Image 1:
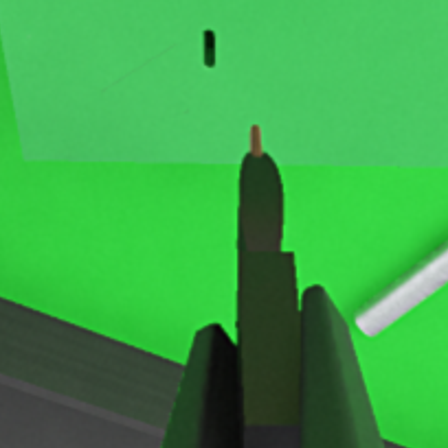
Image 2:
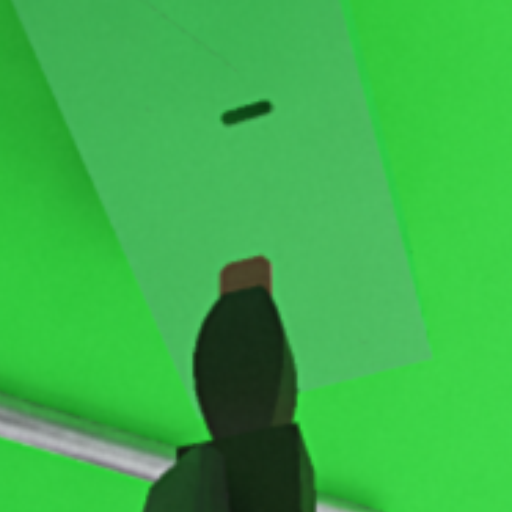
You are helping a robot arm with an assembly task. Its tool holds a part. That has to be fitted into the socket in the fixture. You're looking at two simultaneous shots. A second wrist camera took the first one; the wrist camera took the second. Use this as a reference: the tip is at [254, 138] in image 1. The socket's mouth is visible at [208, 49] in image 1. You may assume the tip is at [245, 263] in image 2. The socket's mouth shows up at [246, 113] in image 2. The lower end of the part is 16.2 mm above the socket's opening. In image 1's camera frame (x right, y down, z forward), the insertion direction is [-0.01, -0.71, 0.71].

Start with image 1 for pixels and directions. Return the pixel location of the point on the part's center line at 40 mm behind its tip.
[271, 414]
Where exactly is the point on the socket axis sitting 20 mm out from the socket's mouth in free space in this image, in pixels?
[201, 141]
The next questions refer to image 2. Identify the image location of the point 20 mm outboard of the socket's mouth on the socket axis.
[248, 226]
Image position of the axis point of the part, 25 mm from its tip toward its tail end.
[246, 462]
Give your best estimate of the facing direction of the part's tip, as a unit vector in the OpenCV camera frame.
[-0.01, -0.74, 0.67]
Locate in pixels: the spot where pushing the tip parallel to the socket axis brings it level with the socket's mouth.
[243, 171]
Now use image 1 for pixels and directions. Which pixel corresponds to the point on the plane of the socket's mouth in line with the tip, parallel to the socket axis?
[255, 65]
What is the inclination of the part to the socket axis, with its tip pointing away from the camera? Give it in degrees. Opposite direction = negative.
-1.1
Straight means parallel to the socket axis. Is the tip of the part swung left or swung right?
It's swung left.
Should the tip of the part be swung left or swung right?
It should be swung right.
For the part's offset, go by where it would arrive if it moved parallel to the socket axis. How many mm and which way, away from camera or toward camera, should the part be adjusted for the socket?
2 mm toward the camera.
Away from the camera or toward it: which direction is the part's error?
Away from the camera.
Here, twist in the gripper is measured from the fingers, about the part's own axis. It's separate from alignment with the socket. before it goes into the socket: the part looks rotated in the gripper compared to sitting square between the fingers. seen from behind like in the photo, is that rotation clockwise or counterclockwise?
clockwise
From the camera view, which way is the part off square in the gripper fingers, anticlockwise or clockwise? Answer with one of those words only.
clockwise
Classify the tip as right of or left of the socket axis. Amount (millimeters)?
Right, 6 mm
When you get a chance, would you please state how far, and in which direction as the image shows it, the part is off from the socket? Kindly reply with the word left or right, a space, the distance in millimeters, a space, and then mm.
right 6 mm
